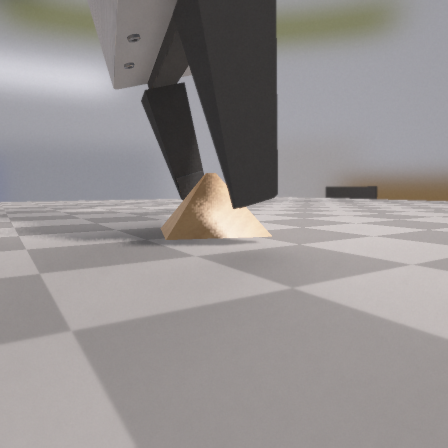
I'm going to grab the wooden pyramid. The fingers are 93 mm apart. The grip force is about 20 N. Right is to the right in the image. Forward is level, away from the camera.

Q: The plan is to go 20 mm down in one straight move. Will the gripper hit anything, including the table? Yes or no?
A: Yes
